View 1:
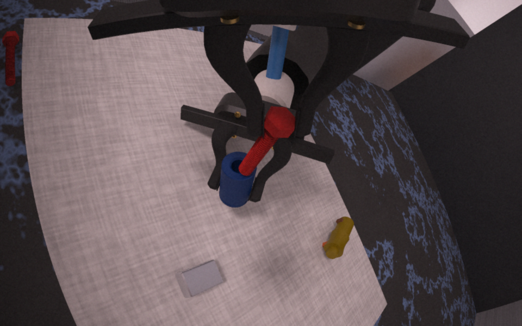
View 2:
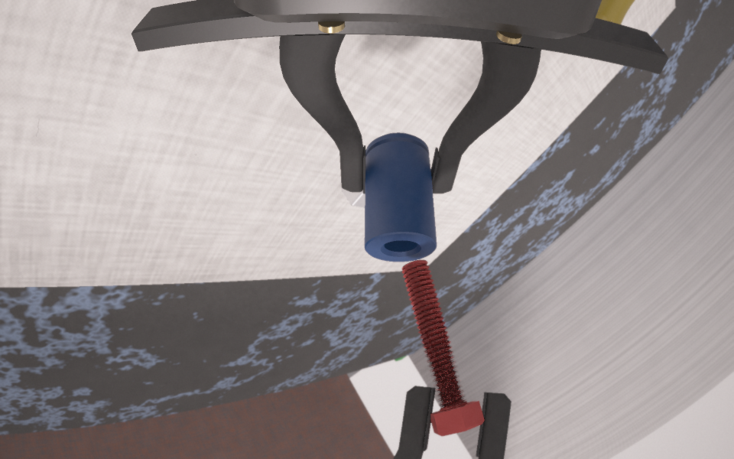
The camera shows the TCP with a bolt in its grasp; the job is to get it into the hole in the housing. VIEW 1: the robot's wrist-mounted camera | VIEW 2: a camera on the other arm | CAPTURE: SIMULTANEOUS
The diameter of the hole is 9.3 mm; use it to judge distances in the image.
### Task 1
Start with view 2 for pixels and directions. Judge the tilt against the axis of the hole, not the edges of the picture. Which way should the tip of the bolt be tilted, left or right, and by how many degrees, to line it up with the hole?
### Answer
Right, 13.2 degrees
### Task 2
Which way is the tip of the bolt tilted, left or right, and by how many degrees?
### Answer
Left, 13.2 degrees
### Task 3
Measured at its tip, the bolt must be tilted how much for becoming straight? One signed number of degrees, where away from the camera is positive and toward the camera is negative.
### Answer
+3.2°
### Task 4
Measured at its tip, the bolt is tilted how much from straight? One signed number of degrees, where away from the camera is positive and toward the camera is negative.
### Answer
-3.2°
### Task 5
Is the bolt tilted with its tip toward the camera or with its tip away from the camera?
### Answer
It's tilted 3.2° with its tip toward the camera.
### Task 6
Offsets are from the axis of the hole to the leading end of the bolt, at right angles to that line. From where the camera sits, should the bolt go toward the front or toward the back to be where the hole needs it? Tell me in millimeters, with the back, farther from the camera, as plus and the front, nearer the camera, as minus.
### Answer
-4.4 mm
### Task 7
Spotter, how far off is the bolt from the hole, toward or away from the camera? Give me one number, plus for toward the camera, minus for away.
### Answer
-4.4 mm
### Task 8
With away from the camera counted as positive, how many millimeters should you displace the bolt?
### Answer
-4.4 mm
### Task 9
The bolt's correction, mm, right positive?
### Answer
-3.7 mm
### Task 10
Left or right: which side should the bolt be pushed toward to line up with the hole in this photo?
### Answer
left
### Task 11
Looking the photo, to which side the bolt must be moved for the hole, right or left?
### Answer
Left
